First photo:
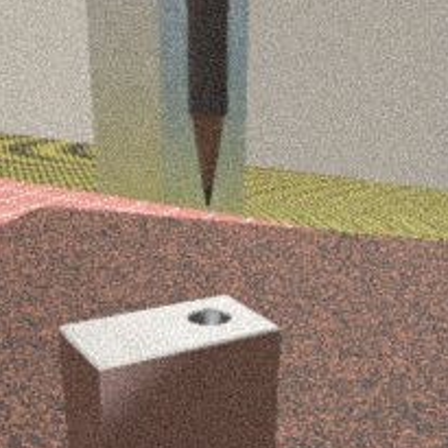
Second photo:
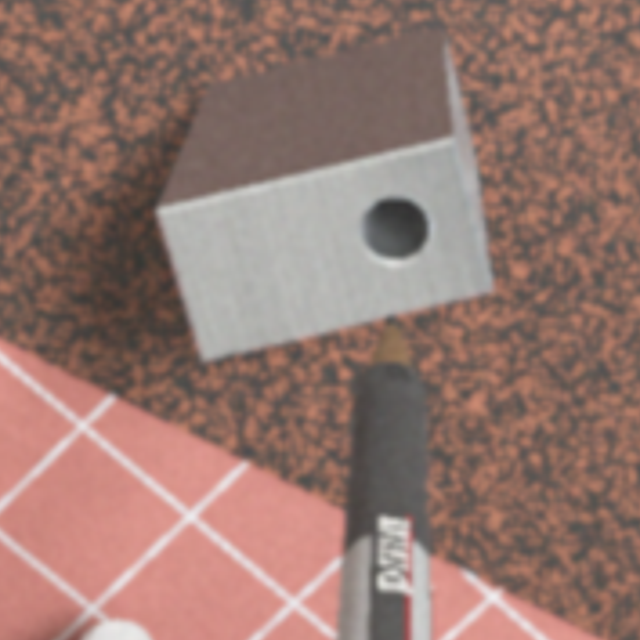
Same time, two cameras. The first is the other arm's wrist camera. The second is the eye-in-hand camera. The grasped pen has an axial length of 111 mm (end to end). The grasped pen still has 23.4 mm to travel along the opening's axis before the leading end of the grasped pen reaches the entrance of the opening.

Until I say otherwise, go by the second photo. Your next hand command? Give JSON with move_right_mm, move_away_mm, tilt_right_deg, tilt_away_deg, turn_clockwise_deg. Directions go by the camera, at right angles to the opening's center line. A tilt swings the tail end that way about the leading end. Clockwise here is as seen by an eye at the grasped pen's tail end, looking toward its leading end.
{"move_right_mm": 0.5, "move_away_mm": -0.5, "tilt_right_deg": 0, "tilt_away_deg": 0, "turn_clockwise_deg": 0}
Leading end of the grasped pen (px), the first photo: (208, 206)
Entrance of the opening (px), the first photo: (209, 316)
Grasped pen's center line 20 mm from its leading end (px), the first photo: (207, 98)
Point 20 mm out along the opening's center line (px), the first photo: (209, 222)
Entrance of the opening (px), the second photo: (395, 230)
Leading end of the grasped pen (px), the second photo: (391, 317)
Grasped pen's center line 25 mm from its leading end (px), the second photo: (388, 434)
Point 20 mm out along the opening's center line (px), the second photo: (395, 299)
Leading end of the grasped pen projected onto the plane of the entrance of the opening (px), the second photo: (392, 233)
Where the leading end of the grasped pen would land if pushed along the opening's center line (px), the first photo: (207, 318)
